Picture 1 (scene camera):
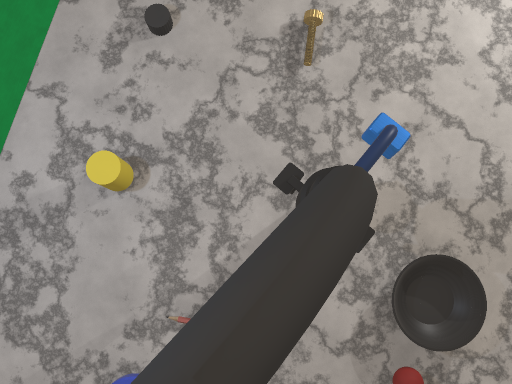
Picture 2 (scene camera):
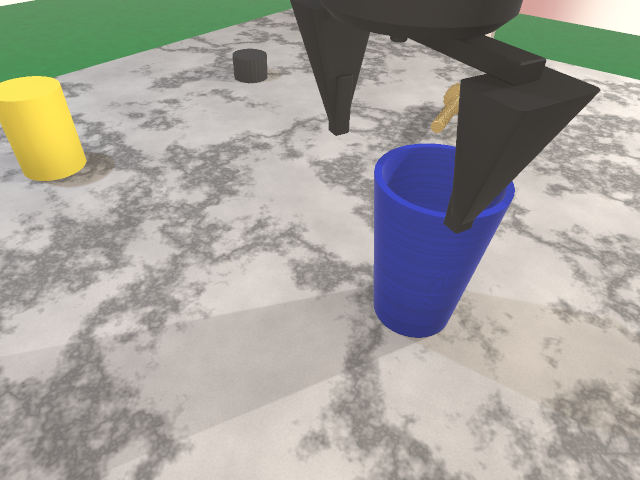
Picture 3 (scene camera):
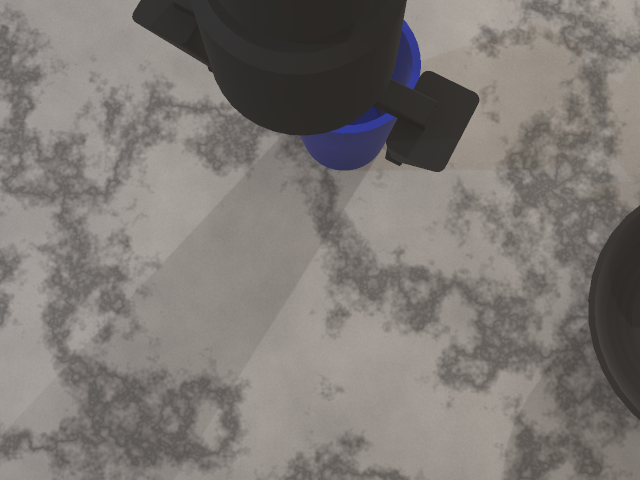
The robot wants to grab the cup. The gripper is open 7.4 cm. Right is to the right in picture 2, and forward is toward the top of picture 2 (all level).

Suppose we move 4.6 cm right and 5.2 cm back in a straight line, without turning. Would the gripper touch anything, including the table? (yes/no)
no
